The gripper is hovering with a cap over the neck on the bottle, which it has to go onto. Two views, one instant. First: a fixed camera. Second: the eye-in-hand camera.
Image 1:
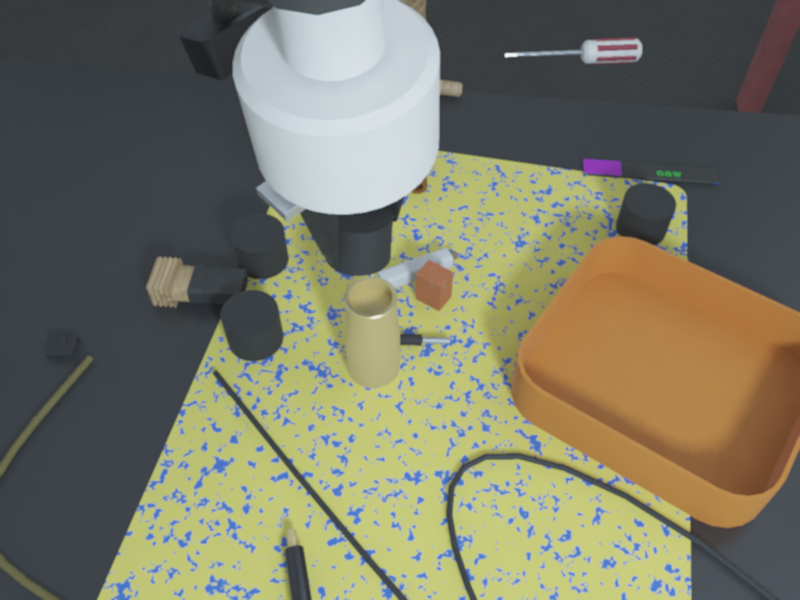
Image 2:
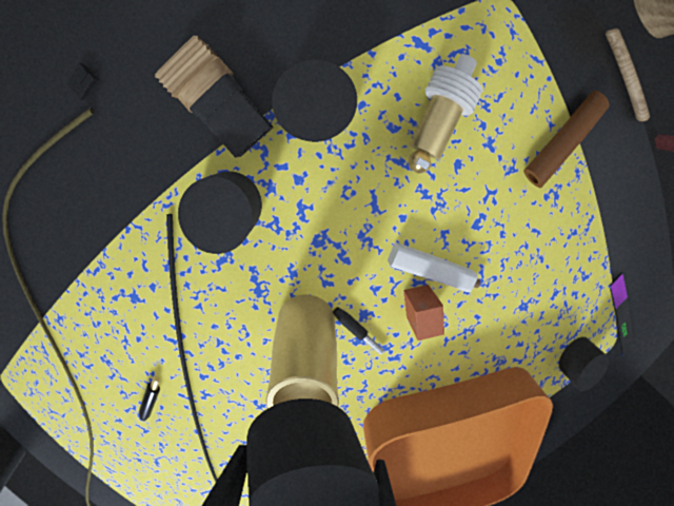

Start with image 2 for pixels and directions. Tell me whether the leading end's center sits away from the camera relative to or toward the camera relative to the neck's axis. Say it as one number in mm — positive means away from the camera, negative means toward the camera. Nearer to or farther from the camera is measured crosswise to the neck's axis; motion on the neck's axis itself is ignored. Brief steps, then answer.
Image 2: leading end at (300, 438), neck at (302, 404)
Image 1: leading end at (357, 255), neck at (370, 296)
Let g be the gap along the axis, d the offset away from image 2's camera, and s the offset to the right in image 2
s ≈ -0.2 mm
In image 2 it looks 11.9 mm out along the axis: 0.7 g + 0.71 d = 11.9
In image 1 it looks 22.4 mm out along the axis: 0.62 g - 0.63 d + 0.47 s = 22.4
Solving: g = 26.6 mm, d = -9.5 mm
Answer: -9.5

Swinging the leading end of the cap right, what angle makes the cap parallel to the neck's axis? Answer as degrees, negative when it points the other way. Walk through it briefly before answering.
Leading end at (300, 438)
20 mm back along its center line: (310, 484)
If it were straight, that would be at (299, 488)
The difference has a component of 11.1 px right
At about 3.5 px/mm, that's 11.1 / 3.5 = 3.2 mm
Its rear end leans asin(3.2 / 20) = 9° that way, so its leading end points left
Answer: 9

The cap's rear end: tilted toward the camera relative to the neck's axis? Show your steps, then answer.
If it were straight, the cap would be seen about 51° from end-on
It's seen about 45° from end-on
Its rear end leans 51 - 45 = 6° toward the camera, so its leading end points away from the camera
Answer: yes

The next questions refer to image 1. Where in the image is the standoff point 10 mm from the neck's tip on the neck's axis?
(370, 285)

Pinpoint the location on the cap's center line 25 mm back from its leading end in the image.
(358, 217)

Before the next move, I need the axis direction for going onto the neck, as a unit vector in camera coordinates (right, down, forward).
[0.00, 0.62, 0.79]

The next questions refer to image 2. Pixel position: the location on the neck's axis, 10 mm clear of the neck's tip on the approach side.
(301, 422)

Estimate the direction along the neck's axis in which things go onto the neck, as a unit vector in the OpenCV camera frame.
[-0.06, -0.32, 0.94]

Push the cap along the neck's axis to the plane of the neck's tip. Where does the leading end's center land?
(302, 387)

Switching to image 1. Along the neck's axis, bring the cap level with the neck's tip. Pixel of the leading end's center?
(359, 286)
